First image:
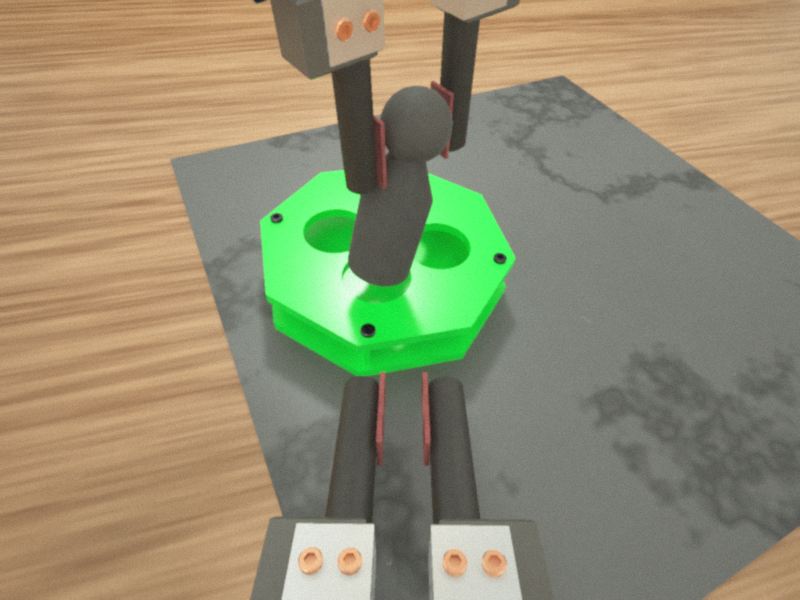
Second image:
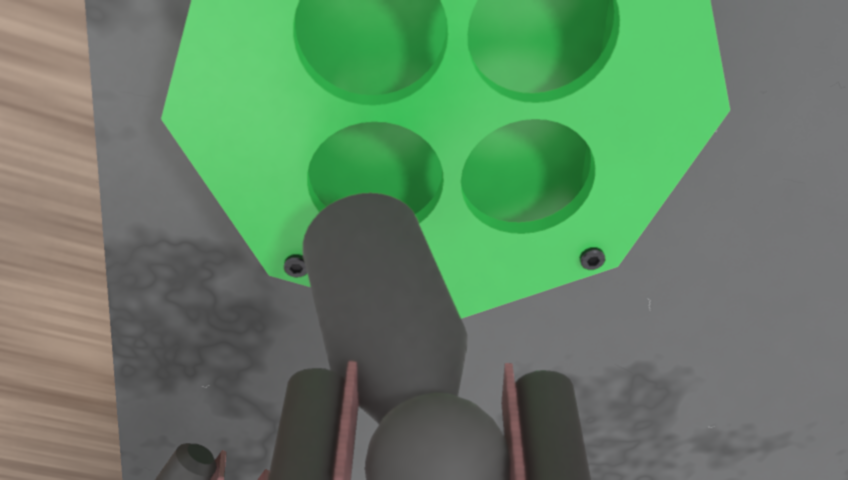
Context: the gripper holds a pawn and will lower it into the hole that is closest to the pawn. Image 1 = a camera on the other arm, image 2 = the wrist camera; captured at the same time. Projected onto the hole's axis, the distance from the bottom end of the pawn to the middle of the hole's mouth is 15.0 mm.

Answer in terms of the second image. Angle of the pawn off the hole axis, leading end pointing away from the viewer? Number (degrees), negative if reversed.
-0.8

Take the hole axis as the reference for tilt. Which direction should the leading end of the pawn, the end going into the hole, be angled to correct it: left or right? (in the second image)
right

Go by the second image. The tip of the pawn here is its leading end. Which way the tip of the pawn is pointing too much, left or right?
It points too much to the left.

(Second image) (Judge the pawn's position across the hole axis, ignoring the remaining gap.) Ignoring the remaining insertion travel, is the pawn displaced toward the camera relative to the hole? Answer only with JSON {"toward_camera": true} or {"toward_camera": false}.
{"toward_camera": false}

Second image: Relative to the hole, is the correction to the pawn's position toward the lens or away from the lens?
Toward the lens

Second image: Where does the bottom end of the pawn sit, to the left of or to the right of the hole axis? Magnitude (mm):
Left, 3.2 mm

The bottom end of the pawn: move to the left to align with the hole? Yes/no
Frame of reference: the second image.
No
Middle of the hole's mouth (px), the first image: (376, 275)
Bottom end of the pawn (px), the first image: (378, 265)
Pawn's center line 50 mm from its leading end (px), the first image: (406, 161)
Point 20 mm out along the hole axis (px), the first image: (377, 244)
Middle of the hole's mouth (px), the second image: (375, 182)
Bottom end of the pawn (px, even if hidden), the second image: (361, 241)
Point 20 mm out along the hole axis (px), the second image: (375, 231)
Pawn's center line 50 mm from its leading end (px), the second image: (417, 406)
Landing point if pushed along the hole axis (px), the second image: (362, 204)
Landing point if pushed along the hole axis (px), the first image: (378, 287)
